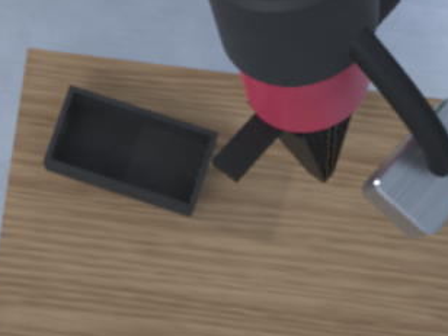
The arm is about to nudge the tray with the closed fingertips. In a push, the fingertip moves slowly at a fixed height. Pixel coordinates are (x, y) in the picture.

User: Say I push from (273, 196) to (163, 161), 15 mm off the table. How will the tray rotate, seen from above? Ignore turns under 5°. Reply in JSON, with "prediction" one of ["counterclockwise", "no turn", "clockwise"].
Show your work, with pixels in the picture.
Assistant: In the picture, it goes mostly left.
The center of mass is at (130, 153).
The push's line passes through the center of mass.
Pushing left, through the center of mass, slides it with almost no turn.
Answer: {"prediction": "no turn"}
